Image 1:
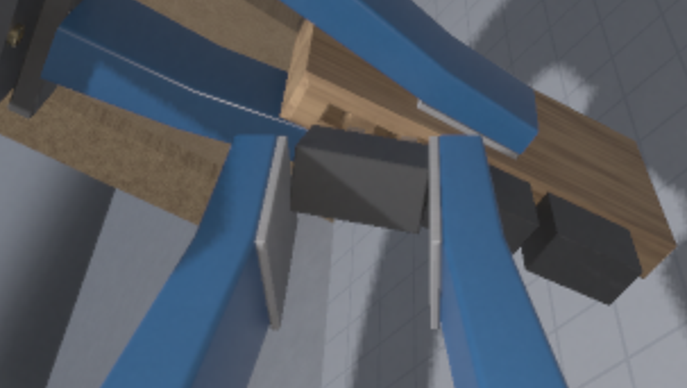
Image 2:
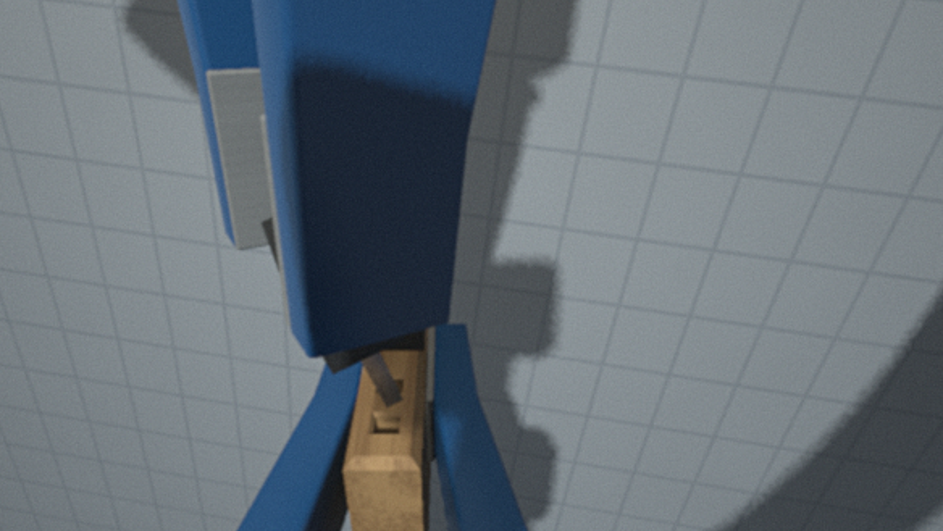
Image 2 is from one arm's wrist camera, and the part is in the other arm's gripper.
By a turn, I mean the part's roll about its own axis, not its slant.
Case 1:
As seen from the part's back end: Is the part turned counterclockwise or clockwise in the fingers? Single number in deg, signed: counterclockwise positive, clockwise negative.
-9
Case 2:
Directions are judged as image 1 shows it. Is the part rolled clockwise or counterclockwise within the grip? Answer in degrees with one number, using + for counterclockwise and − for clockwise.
-9
